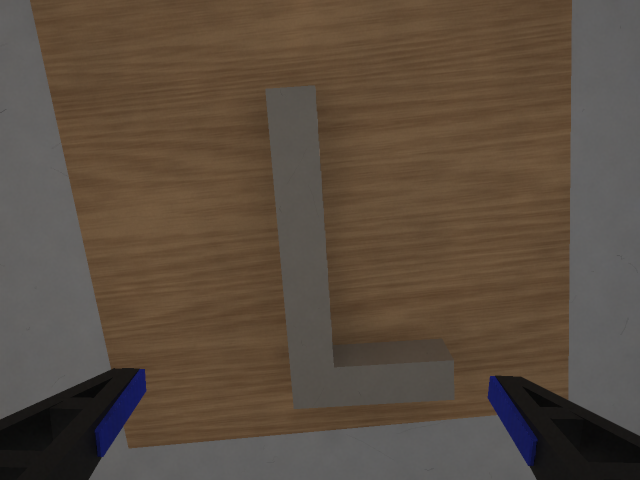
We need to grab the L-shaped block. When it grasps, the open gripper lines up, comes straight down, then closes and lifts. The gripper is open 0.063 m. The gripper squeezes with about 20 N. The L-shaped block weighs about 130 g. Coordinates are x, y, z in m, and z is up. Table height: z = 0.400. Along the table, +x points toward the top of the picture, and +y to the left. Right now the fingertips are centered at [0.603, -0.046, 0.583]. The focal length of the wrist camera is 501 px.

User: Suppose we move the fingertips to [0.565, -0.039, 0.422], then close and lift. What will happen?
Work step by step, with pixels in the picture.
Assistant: Open fingertips: [245, 290] and [368, 292]
Their height above the table: 0.022 m
Way in: clear.
The fingers overlap it by 0.005 m from their tips.
Width at the pads: 0.022 m
Once gripped, the pads press on it about 5° from head-on.
Weight: about 130 g
Center of mass: [329, 286], 0.014 m horizontally from the middle of where it's gripped
The pads can hold that.
Answer: It's held firmly, and lifts cleanly.

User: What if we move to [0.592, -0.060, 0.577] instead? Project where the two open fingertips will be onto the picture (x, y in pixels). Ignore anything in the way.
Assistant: [230, 413] and [545, 420]

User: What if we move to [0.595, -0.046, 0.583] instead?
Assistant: [149, 416] and [485, 423]

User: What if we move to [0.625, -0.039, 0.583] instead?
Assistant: [92, 262] and [454, 269]

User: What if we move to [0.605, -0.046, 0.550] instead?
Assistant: [190, 305] and [446, 310]

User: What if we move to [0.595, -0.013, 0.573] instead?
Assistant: [5, 388] and [309, 395]

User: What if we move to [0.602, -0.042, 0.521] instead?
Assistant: [202, 281] and [408, 285]
